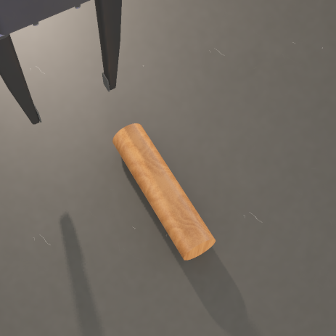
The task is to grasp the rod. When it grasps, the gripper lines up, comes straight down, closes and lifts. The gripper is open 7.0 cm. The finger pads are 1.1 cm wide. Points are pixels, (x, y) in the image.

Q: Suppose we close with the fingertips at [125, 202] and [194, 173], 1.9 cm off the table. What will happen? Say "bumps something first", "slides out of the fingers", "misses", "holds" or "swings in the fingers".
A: holds
